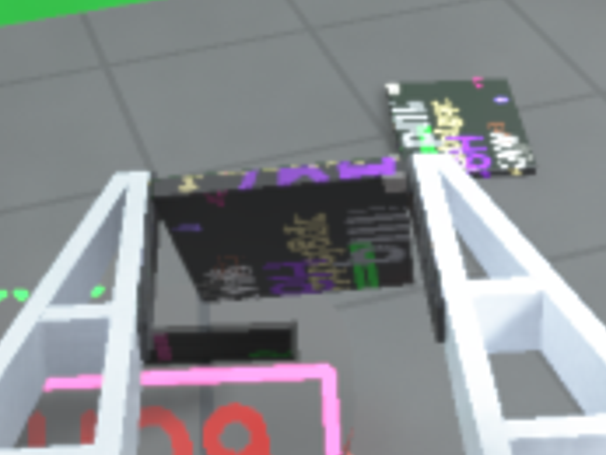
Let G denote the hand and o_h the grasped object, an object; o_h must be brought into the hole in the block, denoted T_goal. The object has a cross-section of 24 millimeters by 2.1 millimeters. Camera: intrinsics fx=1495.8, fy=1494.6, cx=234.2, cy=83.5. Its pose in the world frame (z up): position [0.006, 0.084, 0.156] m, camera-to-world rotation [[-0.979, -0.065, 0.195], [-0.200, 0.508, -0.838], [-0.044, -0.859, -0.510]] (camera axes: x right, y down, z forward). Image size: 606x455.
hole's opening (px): (189, 346)
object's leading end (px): (307, 286)
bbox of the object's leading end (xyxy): [202, 267, 414, 304]
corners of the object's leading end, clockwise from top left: (202, 286), (413, 267), (414, 285), (202, 304)
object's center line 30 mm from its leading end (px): (278, 184)
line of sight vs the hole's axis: 18 degrees
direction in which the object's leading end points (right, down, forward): [0.13, 0.44, 0.89]
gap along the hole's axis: 22.5 mm
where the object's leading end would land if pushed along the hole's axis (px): (305, 345)
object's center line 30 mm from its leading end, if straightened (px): (311, 180)
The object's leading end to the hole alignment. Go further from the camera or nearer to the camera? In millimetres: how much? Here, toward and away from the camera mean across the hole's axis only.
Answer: further, 1.1 mm
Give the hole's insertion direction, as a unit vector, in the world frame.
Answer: [0.11, -0.52, -0.85]
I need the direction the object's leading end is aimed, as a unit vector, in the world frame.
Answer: [0.01, -0.55, -0.84]
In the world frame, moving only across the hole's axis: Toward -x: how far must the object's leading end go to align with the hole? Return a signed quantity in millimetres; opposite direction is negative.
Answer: -14.4
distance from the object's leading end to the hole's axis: 14.6 mm
